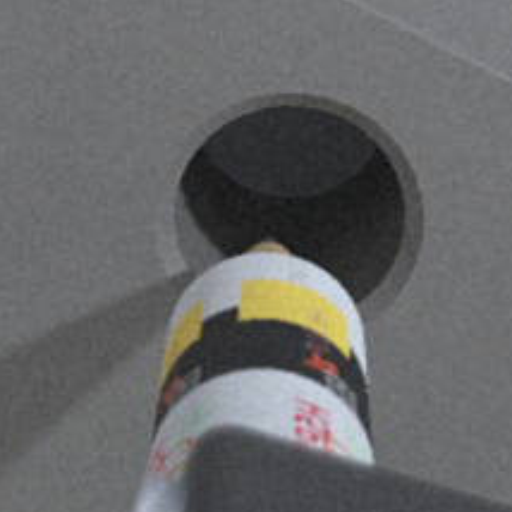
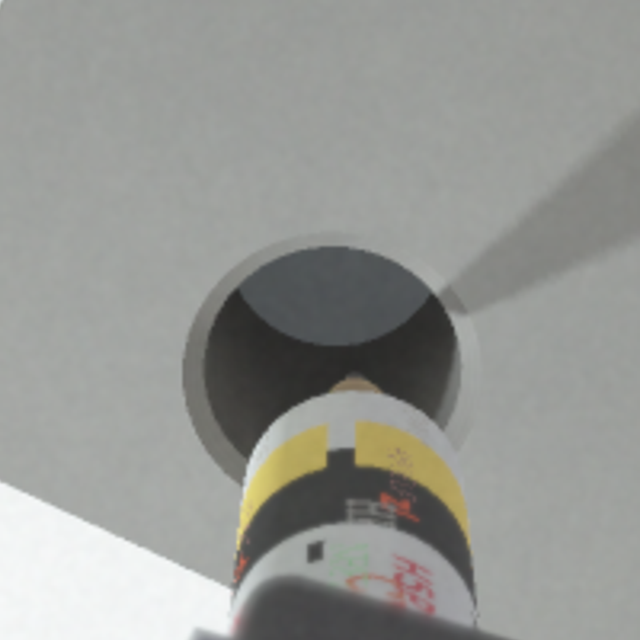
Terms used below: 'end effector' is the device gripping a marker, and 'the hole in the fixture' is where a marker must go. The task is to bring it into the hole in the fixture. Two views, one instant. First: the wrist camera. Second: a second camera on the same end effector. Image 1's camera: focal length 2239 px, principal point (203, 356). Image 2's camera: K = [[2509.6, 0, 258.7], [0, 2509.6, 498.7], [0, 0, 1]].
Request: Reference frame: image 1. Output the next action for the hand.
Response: It's lined up and straight, so push it straight in.
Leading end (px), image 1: (268, 245)
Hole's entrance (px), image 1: (289, 223)
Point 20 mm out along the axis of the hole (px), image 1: (288, 297)
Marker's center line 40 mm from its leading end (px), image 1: (263, 416)
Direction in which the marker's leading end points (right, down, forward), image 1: [0.04, -0.38, 0.93]
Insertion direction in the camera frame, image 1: [0.04, -0.38, 0.93]
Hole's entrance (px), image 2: (332, 377)
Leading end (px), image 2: (354, 381)
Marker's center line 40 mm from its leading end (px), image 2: (353, 574)
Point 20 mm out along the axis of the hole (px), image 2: (330, 462)
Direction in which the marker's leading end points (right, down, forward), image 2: [0.04, -0.38, 0.93]
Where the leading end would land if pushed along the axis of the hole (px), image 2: (354, 367)
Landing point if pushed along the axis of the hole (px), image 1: (268, 232)
